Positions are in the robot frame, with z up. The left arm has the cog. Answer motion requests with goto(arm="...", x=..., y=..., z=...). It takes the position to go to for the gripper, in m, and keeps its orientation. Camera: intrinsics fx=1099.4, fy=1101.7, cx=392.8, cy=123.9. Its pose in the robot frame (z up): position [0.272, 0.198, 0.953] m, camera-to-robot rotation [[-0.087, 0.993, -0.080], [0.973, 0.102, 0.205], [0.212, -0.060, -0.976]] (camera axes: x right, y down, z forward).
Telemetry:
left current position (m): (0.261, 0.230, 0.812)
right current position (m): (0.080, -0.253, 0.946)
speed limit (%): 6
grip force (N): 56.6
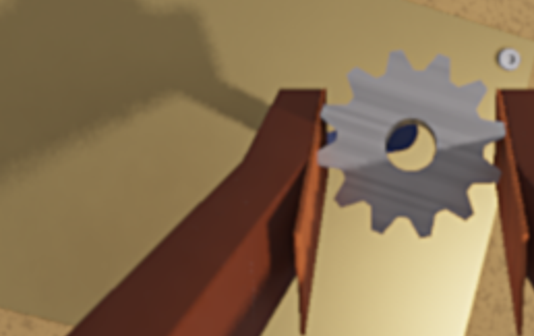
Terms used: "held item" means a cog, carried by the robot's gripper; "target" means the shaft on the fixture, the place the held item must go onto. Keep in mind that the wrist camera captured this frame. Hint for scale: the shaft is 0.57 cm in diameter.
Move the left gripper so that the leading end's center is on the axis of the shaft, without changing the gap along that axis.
goto(arm="left", x=0.259, y=0.229, z=0.812)

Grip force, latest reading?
56.6 N

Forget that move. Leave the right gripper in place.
goto(arm="right", x=0.080, y=-0.253, z=0.946)
